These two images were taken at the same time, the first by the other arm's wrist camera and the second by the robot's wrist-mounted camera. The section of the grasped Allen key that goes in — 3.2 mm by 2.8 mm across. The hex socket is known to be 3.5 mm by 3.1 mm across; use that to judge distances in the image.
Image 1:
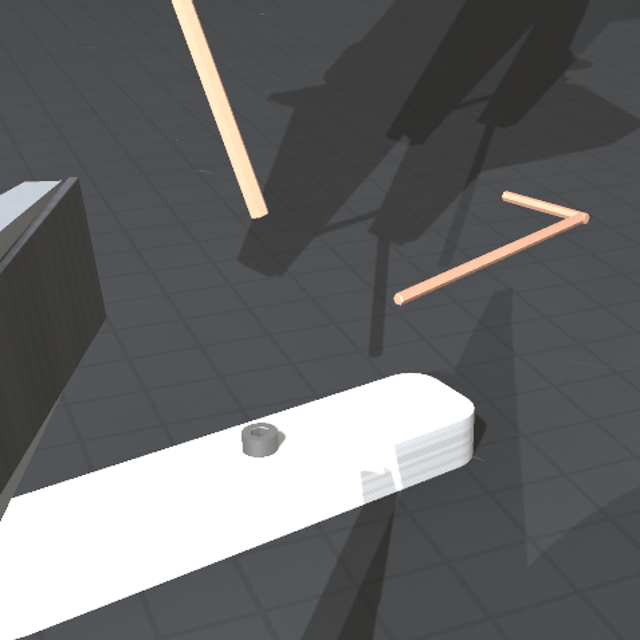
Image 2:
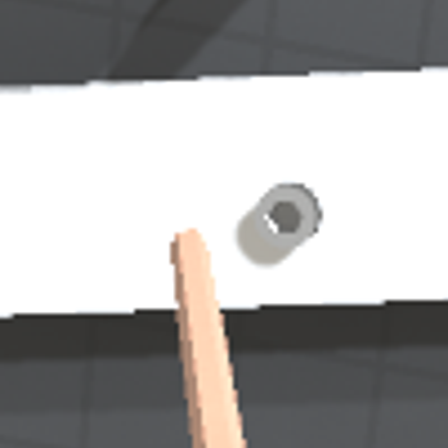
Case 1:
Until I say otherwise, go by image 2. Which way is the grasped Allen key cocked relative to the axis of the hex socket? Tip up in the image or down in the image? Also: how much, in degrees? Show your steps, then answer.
Tip at (188, 245)
30 mm back along its center line: (206, 366)
If it were straight, that would be at (90, 311)
The difference has a component of 58.5 px down in the image
At about 14.19 px/mm, that's 58.5 / 14.19 = 4.1 mm
Its tail end leans asin(4.1 / 30) = 8° that way, so its tip points up in the image
Answer: 8° up
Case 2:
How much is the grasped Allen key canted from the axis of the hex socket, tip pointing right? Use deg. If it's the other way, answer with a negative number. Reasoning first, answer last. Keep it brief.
Tip at (188, 245)
30 mm back along its center line: (206, 366)
If it were straight, that would be at (90, 311)
The difference has a component of 106.6 px right
At about 14.15 px/mm, that's 106.6 / 14.15 = 7.5 mm
Its tail end leans asin(7.5 / 30) = 14° that way, so its tip points left
Answer: -14
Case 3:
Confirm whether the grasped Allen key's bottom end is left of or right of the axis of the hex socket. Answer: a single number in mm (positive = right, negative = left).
-0.1
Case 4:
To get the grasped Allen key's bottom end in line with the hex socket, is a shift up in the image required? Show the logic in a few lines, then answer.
Tip at (188, 245), hex socket at (285, 217)
Gap along the axis ≈ 42.8 mm
Pushed straight in, it lands at (282, 181)
Its miss has a component of 36.0 px up in the image
Scale that way ≈ 9.79 px/mm
Offset = 36.0 / 9.79 = 3.7 mm
Answer: no
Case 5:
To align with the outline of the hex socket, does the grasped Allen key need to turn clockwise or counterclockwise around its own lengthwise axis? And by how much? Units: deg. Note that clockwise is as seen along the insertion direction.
Unclear from this view: probably between 11° clockwise and 18° counterclockwise. A closer look or another angle would help.
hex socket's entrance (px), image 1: (259, 431)
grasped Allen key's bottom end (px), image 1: (260, 215)
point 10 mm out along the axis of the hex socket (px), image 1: (257, 382)
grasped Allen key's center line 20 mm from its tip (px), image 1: (218, 101)
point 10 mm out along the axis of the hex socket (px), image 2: (266, 231)
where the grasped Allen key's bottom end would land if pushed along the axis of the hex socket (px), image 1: (269, 440)
